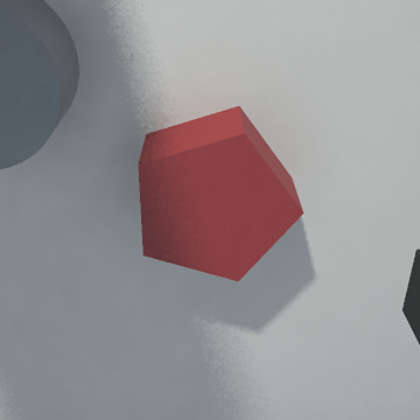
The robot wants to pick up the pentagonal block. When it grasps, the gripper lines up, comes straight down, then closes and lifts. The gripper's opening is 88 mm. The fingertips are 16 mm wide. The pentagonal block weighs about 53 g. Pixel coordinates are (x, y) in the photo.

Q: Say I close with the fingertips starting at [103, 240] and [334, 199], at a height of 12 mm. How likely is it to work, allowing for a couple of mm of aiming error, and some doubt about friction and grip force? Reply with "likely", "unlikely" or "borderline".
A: likely
